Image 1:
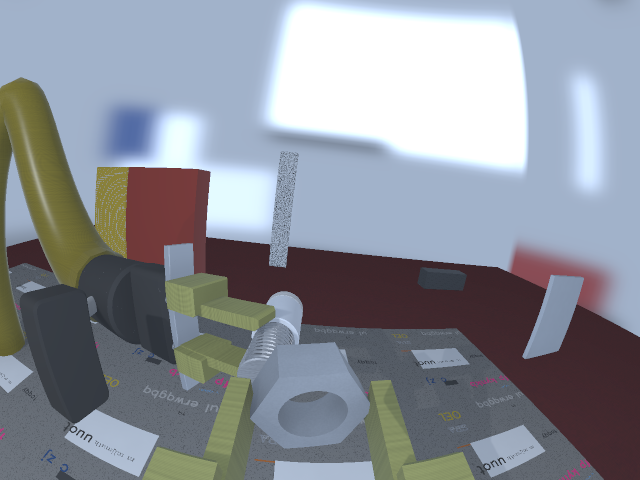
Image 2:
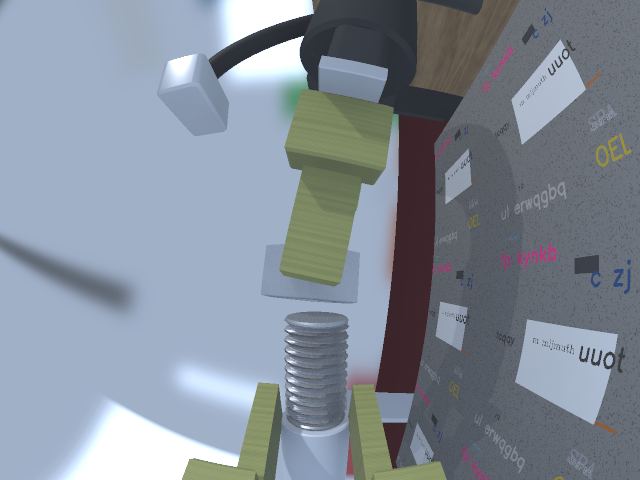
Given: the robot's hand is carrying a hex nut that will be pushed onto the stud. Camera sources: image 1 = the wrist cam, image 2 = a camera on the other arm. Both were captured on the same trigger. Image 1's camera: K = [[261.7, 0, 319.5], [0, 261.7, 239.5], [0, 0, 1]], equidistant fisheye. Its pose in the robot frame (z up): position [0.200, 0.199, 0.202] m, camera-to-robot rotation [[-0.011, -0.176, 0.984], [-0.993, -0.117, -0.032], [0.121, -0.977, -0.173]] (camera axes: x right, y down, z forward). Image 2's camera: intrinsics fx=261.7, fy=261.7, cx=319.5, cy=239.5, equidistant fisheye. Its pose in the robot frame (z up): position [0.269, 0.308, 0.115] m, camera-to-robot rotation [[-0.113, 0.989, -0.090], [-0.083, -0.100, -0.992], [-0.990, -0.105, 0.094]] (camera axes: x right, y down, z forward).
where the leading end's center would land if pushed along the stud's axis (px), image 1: (305,377)
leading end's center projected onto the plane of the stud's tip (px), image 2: (309,308)
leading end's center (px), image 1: (305,381)
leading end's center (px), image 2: (309,300)
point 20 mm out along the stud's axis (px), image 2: (317,262)
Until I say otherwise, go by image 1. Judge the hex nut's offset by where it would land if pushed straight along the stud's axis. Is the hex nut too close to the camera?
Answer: Yes.
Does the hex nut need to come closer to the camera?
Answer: No.
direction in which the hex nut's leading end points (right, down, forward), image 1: [-0.18, -0.15, 0.97]
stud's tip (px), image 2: (316,316)
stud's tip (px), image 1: (261,380)
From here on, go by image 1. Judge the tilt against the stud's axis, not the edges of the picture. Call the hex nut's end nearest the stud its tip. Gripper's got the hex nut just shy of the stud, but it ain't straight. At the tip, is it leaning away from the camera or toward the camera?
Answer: Toward
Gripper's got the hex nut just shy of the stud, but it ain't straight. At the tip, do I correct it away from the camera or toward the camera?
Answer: Away
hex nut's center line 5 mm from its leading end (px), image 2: (310,288)
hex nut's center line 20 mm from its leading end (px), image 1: (313,415)
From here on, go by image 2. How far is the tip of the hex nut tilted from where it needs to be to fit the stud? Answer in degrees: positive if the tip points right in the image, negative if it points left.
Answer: -4°
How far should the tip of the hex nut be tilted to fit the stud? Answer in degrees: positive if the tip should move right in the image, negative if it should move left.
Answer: +4°
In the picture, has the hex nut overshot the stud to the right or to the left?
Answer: It has overshot to the left.
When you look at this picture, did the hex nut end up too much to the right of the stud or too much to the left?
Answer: left
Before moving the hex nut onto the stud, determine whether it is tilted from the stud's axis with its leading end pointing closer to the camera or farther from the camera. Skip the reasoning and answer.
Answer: closer
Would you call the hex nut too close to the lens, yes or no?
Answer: No
